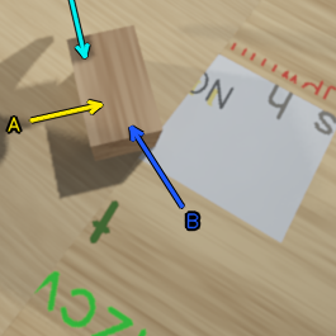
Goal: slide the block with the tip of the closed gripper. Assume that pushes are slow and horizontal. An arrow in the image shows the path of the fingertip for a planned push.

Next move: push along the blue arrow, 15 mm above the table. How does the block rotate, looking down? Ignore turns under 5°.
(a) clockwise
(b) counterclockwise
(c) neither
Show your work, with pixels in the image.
The push goes from [181, 206] to [131, 128].
In the image, it goes mostly up.
The center of mass is at [113, 96].
The push's line passes through the center of mass.
Pushing up, through the center of mass, slides it with almost no turn.
Answer: c
